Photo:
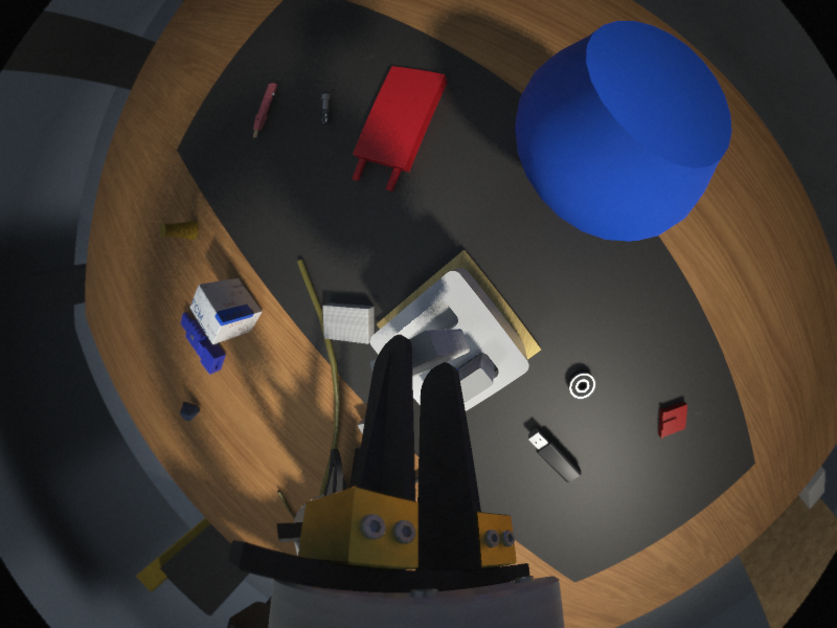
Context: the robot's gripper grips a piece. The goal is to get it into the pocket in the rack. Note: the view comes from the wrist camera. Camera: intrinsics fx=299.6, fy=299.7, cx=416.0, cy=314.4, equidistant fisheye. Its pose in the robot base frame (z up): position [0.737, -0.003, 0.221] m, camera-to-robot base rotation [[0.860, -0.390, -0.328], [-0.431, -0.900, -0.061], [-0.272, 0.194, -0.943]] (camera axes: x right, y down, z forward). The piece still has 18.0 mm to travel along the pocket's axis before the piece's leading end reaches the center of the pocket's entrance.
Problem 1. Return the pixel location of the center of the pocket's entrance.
[421, 333]
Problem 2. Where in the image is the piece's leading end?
[435, 354]
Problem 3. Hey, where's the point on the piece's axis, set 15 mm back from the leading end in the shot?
[413, 357]
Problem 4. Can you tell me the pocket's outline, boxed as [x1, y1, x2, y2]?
[387, 300, 458, 362]
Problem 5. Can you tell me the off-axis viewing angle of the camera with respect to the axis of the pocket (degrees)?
21°
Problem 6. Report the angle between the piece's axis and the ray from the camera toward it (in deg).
37°
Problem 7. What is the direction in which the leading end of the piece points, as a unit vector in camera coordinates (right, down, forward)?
[0.64, 0.02, 0.77]
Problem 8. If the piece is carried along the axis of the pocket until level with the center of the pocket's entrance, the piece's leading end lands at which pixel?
[443, 343]
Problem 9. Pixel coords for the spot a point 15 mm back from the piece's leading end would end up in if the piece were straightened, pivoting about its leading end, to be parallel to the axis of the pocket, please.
[427, 366]
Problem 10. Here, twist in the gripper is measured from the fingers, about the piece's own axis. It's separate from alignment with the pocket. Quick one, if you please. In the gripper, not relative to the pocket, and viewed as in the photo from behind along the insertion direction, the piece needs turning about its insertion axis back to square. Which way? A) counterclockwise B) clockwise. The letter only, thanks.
A
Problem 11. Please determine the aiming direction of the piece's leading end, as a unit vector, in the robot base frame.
[0.29, -0.34, -0.89]
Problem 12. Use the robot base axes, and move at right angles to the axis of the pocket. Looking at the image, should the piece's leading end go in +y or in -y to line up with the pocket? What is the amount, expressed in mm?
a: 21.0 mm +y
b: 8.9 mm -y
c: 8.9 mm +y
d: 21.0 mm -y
c
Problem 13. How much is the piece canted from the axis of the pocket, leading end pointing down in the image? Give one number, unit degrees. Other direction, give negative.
10
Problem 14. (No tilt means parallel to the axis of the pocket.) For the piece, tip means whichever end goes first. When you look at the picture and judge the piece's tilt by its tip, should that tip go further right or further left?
The tip should go further left.
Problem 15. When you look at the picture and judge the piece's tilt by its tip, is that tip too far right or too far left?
The tip is too far right.
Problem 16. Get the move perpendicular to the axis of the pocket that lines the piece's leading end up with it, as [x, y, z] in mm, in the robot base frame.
[-7.9, 8.9, 0.0]
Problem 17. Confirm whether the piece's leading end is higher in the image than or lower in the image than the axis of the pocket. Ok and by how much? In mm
lower, 4.4 mm
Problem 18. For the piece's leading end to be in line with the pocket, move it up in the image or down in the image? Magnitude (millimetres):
up, 4.4 mm
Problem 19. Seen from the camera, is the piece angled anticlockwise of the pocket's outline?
No
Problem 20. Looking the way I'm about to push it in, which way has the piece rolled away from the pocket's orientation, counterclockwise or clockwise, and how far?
Clockwise, 9°.
